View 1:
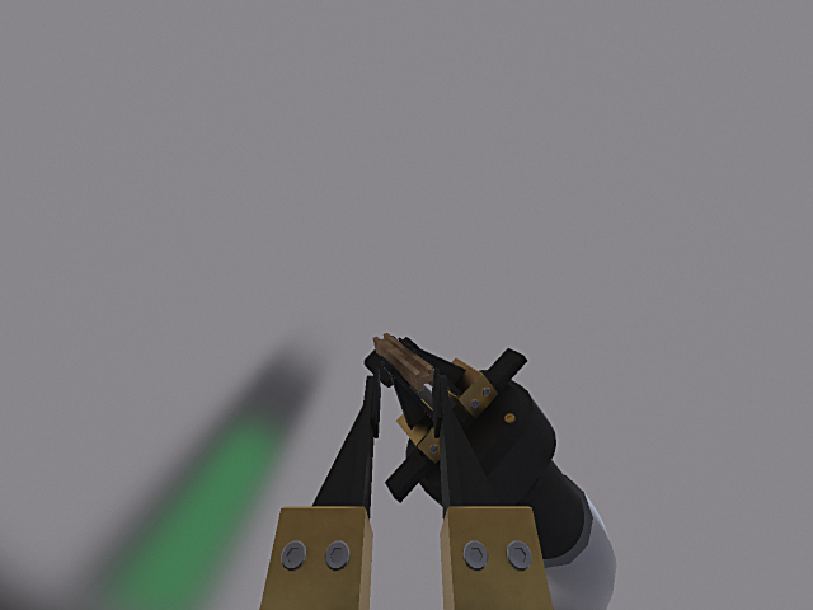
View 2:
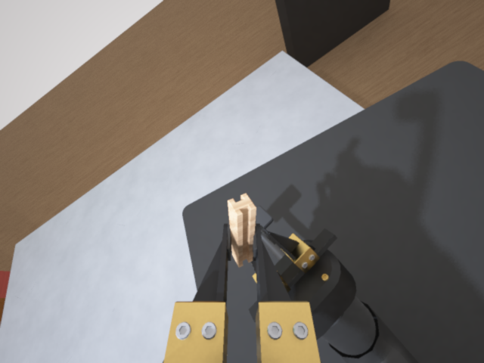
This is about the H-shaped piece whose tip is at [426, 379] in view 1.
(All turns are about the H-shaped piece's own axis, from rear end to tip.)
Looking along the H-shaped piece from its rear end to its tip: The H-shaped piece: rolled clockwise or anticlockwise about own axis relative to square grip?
anticlockwise
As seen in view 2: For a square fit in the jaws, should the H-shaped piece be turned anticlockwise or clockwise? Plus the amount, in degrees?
clockwise, 27°
